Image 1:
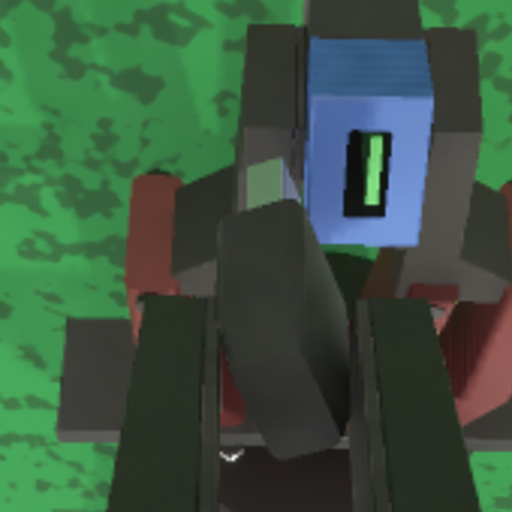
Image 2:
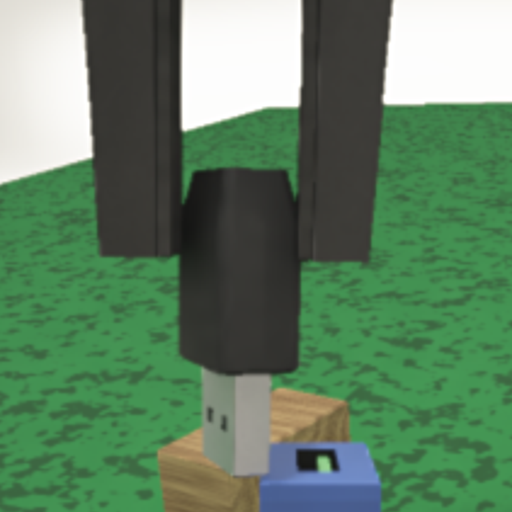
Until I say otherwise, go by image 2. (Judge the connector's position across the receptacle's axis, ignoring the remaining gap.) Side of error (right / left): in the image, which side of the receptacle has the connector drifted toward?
Left

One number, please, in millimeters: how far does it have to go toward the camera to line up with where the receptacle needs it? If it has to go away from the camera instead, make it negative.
-4 mm

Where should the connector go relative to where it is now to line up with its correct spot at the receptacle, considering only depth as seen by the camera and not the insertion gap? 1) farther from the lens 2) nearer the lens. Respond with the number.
1

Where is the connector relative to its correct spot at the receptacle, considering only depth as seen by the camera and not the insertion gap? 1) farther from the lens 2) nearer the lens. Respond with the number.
2
